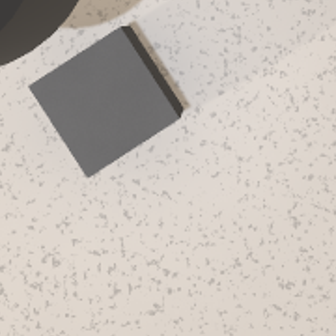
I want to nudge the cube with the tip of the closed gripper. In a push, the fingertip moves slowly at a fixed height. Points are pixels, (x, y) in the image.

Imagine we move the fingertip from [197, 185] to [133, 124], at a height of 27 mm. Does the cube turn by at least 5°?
No.
